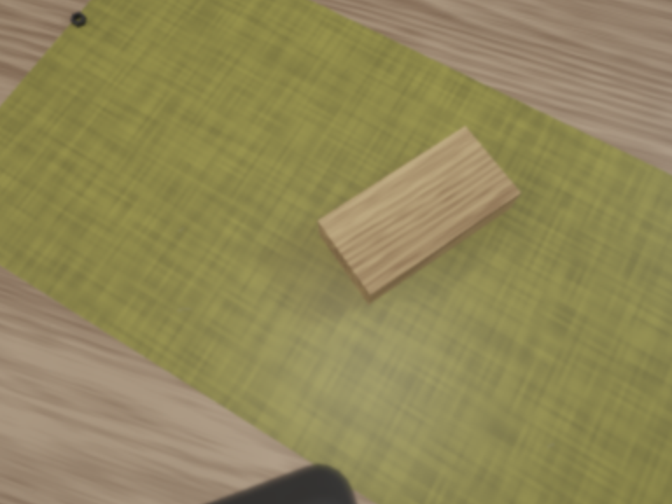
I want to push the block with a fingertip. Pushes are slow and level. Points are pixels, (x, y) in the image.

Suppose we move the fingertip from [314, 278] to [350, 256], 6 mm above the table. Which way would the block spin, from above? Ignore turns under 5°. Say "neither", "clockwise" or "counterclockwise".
neither
